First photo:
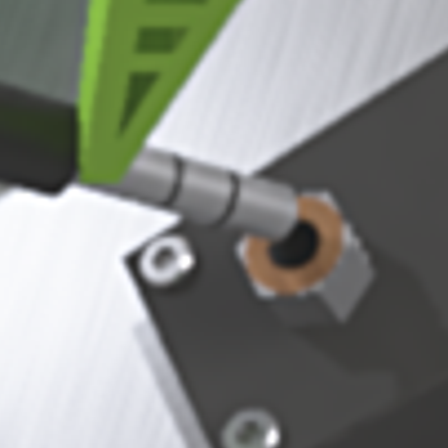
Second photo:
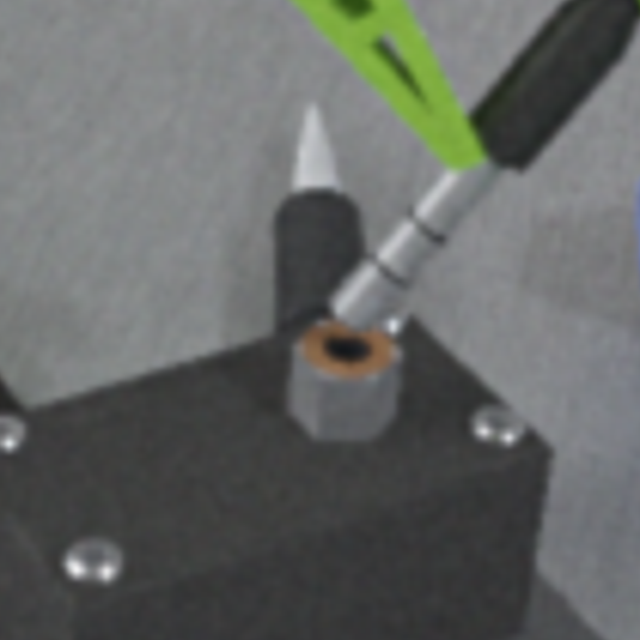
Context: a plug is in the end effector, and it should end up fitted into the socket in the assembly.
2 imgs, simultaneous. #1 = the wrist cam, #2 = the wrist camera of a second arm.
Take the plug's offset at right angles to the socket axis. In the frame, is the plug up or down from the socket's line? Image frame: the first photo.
It's up from the line in the frame.
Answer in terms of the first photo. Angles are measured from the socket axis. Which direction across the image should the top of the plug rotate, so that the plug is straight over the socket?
Right
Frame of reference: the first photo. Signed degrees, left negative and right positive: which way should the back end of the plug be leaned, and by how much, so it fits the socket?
+34°
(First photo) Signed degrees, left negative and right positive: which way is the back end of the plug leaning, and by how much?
-34°
